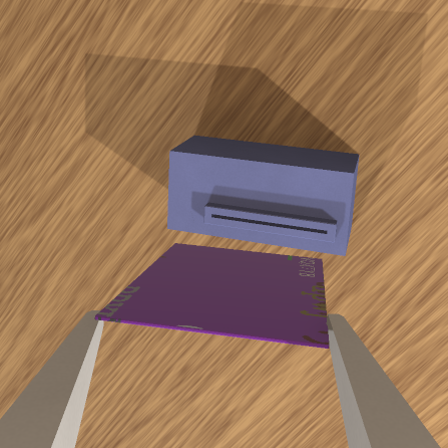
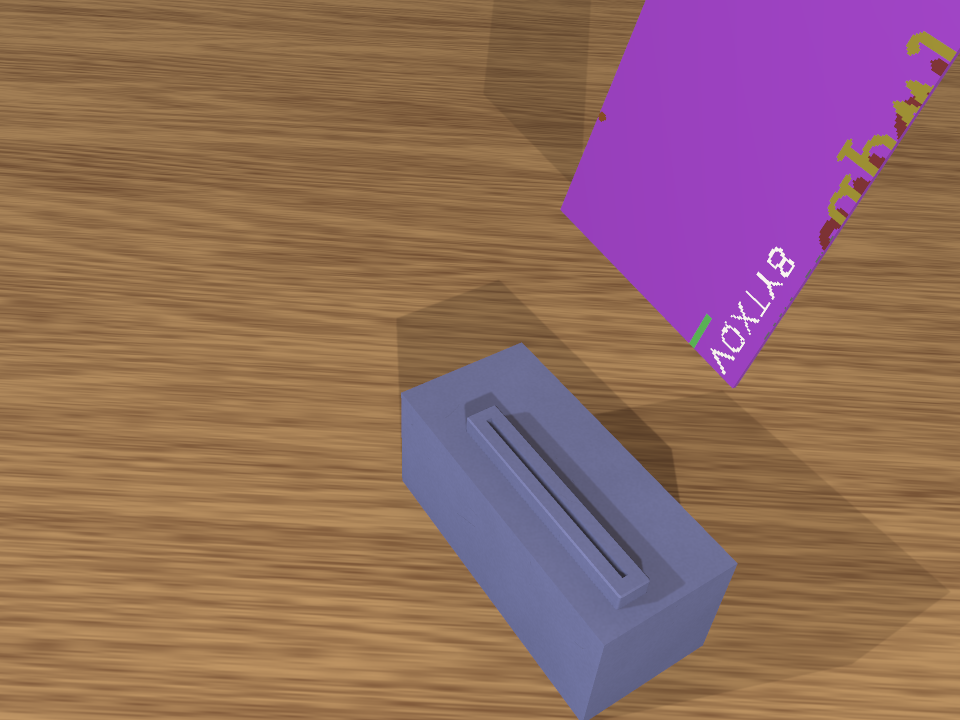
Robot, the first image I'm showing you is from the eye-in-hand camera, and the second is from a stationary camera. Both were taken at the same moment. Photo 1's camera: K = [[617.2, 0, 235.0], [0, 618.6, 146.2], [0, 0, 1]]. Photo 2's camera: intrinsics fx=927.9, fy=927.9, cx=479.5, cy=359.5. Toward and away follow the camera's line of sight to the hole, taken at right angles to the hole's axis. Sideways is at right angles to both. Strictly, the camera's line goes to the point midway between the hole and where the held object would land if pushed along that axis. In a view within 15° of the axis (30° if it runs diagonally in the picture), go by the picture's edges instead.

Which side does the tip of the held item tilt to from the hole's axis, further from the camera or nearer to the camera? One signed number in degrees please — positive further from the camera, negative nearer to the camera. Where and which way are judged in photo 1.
12.8
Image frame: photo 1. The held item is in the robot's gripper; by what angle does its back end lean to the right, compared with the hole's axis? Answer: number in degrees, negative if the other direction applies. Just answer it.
1.5
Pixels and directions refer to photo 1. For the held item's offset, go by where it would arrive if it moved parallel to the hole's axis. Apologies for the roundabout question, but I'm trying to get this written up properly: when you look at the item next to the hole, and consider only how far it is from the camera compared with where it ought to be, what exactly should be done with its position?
Move it farther from the camera
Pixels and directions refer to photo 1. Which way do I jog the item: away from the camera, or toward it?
away
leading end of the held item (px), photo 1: (247, 251)
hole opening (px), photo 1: (268, 223)
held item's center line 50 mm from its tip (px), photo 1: (229, 289)
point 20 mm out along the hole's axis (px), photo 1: (258, 239)
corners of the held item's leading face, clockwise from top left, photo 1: (179, 243), (318, 258), (318, 260), (178, 245)
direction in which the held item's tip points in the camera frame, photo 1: [0.12, -0.04, 0.99]
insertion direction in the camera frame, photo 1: [0.25, -0.22, 0.94]
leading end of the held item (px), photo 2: (641, 292)
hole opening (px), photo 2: (552, 492)
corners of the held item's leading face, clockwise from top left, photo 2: (563, 214), (567, 213), (730, 382), (727, 383)
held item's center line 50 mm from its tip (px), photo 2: (761, 60)
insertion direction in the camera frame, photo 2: [-0.05, 0.72, 0.69]
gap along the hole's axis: 60 mm
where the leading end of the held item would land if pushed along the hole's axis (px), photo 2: (598, 484)
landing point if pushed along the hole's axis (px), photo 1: (278, 202)
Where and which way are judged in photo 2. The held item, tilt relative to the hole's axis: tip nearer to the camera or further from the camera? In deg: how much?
nearer, 3.1 degrees
